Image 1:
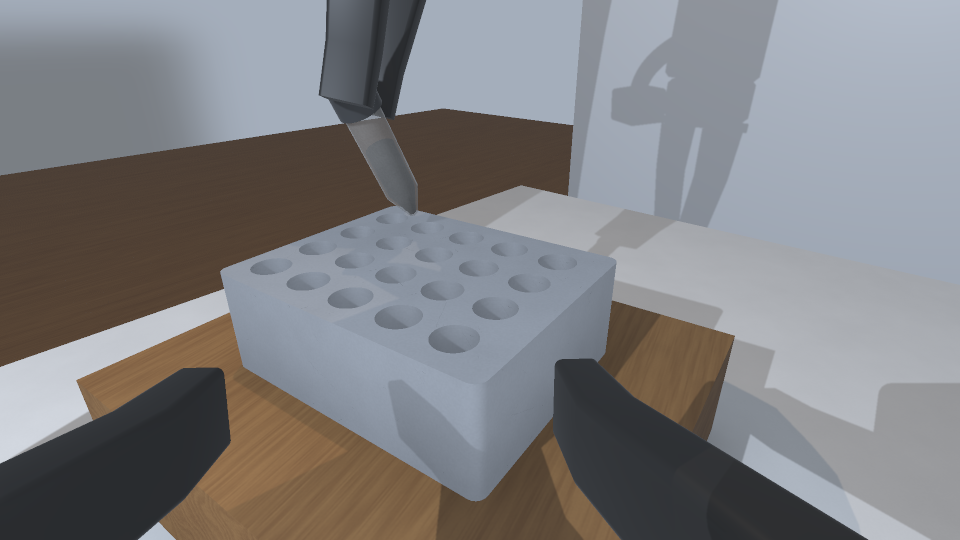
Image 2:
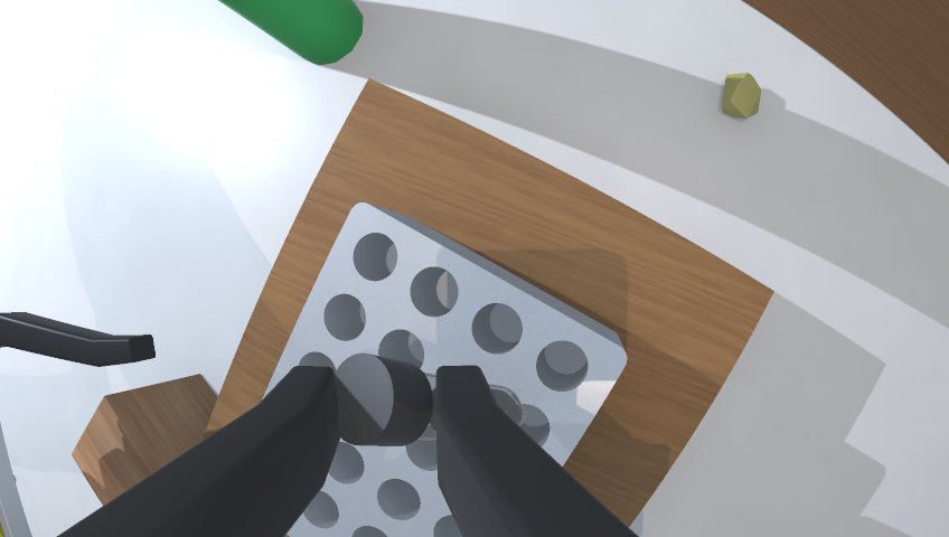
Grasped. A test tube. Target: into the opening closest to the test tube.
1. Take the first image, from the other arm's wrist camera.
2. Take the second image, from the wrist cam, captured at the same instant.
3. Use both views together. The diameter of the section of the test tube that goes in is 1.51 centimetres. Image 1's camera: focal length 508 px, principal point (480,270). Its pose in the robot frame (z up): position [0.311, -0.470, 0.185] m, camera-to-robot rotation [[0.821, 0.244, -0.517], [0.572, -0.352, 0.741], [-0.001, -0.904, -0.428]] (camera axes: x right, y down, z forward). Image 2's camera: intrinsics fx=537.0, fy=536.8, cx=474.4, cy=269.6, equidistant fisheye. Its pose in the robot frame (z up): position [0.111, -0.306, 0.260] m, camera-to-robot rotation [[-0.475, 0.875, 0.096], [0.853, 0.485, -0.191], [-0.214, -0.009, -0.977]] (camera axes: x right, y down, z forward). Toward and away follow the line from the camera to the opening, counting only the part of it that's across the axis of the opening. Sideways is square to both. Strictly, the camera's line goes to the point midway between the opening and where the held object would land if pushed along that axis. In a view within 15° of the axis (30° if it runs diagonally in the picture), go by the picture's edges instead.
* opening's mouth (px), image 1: (427,227)
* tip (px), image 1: (413,213)
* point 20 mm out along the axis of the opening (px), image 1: (425,186)
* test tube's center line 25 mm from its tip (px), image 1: (391,170)
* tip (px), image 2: (520,414)
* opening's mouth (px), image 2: (524,428)
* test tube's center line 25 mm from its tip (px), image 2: (474,411)
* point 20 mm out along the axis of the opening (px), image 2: (515,448)
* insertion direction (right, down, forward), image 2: [0.21, 0.01, 0.98]
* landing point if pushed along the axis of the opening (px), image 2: (523,409)
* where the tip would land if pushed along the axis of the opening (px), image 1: (414,227)
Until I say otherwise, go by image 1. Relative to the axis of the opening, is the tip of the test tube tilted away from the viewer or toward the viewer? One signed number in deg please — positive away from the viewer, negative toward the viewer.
18.0
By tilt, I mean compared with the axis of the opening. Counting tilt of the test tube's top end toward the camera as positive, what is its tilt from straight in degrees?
18.0°
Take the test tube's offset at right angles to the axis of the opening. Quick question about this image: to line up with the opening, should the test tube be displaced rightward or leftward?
It should be displaced rightward.
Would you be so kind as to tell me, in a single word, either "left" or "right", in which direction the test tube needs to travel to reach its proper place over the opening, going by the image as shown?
right
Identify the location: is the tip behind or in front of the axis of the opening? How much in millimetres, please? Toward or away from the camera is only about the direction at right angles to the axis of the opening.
1.1 mm behind
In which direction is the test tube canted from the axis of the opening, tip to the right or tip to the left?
right
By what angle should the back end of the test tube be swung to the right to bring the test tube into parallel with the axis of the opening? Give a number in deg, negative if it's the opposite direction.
19.3
